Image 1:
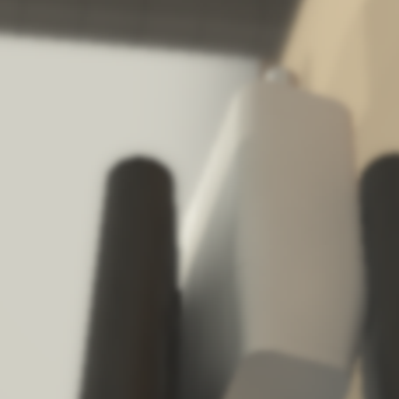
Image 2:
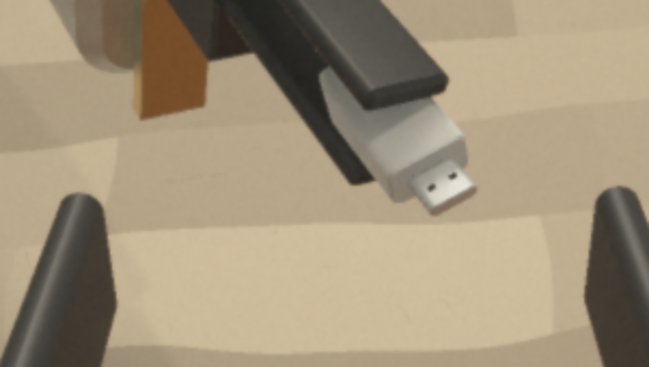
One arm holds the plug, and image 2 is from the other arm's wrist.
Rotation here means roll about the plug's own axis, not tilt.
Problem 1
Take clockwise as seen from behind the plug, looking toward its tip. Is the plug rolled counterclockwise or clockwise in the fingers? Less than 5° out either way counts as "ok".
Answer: clockwise
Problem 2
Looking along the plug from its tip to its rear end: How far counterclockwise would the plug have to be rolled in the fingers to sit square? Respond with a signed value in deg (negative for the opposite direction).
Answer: -19.6
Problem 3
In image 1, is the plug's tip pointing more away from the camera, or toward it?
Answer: away
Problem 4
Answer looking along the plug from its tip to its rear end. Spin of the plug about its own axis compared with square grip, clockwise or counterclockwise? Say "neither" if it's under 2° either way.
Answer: counterclockwise
